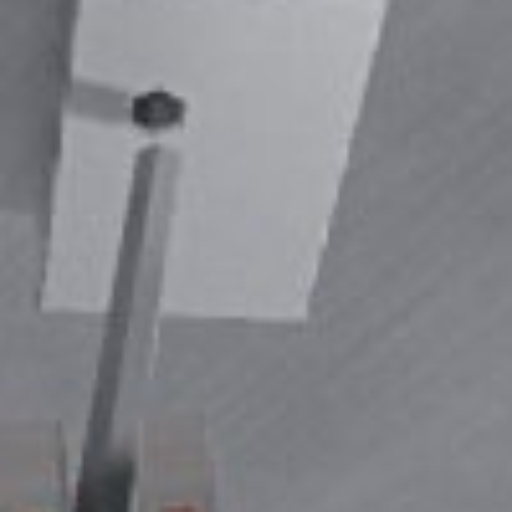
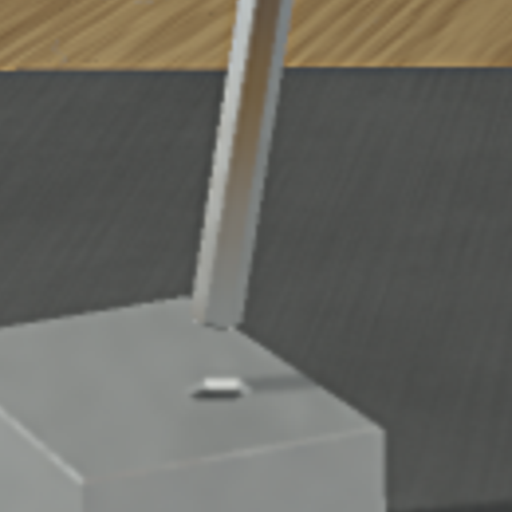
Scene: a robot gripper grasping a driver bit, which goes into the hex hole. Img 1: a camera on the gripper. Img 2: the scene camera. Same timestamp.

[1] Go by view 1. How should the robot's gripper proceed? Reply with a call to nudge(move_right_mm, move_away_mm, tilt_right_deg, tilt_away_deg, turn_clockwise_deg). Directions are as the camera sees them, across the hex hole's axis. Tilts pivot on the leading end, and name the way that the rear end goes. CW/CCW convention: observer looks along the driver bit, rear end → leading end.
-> nudge(0.0, 0.0, 9, 7, 8)
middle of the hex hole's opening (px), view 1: (155, 114)
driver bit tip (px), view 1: (159, 160)
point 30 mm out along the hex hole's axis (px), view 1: (173, 311)
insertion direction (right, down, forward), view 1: [-0.08, -0.73, 0.68]
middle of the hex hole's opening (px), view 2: (217, 390)
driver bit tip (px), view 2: (215, 321)
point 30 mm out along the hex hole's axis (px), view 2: (206, 118)
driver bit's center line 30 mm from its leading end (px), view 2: (258, 49)
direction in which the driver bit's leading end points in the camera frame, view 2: [-0.13, 0.93, 0.35]
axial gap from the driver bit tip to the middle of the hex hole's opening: 8 mm
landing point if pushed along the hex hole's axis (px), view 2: (218, 390)
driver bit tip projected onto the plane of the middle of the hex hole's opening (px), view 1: (155, 114)
